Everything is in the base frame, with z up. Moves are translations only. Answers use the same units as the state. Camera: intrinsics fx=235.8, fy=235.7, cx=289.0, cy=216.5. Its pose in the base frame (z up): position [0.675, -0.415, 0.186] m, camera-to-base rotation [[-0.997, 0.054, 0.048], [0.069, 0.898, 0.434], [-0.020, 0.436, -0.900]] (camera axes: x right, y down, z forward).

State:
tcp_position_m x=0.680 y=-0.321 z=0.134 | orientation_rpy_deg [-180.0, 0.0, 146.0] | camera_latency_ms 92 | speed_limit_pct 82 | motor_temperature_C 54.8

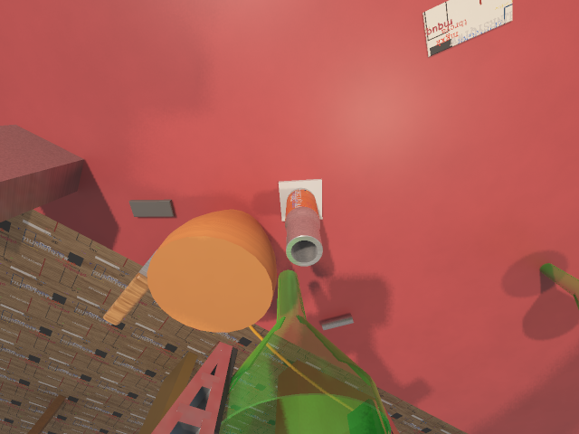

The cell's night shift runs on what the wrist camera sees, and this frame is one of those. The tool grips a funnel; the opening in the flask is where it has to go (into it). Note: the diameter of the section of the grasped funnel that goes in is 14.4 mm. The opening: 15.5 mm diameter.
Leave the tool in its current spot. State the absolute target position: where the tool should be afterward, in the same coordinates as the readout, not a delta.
x=0.680 y=-0.321 z=0.134
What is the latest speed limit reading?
82%
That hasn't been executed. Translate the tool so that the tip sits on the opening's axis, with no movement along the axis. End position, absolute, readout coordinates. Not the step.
x=0.670 y=-0.336 z=0.134
